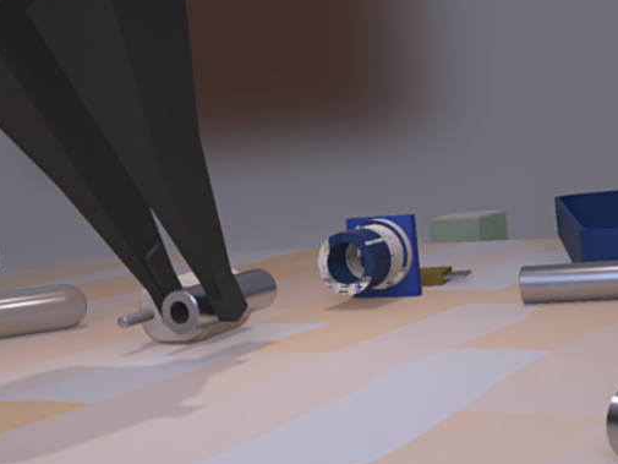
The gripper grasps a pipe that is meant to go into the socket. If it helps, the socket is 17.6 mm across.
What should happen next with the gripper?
It's lined up and straight, so slide it straight in.
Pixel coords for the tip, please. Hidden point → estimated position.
[259, 288]
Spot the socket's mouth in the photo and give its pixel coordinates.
[345, 263]
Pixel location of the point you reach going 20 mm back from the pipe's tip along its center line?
[227, 298]
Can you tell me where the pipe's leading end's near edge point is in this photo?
[275, 283]
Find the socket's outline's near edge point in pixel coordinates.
[363, 258]
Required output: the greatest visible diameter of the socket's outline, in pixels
43
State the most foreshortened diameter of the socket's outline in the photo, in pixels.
37
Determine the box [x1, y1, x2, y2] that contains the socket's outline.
[326, 242, 364, 284]
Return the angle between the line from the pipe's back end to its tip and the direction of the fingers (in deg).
60
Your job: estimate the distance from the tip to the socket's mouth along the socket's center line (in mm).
64
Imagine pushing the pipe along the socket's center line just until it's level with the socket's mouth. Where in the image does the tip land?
[345, 263]
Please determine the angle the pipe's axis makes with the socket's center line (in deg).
0
